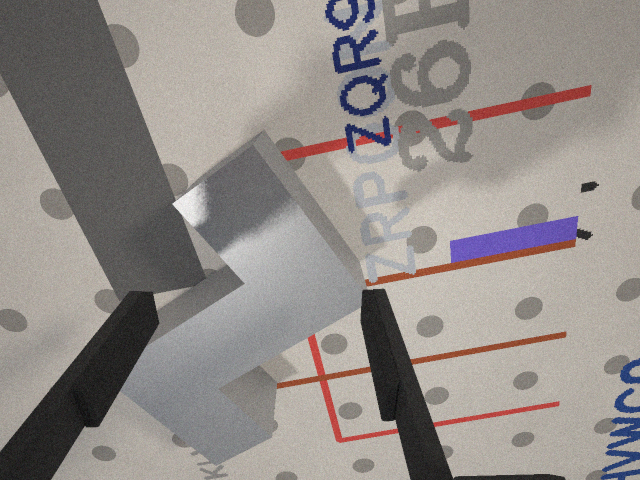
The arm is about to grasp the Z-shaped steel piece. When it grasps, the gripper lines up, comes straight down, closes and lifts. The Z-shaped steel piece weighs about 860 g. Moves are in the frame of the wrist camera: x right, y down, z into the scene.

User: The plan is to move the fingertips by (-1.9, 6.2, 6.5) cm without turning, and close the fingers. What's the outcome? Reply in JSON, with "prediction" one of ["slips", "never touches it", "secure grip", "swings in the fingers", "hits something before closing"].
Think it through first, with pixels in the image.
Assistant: Open fingertips: (181, 428) and (299, 426)
Their height above the table: 1.4 cm
Way in: clear.
The fingers overlap it by 1.3 cm from their tips.
They meet a corner or a slope.
That's too steep for friction to hold.
Answer: {"prediction": "slips"}

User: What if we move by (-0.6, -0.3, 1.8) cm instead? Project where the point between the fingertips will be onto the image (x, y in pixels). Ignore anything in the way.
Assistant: (248, 283)
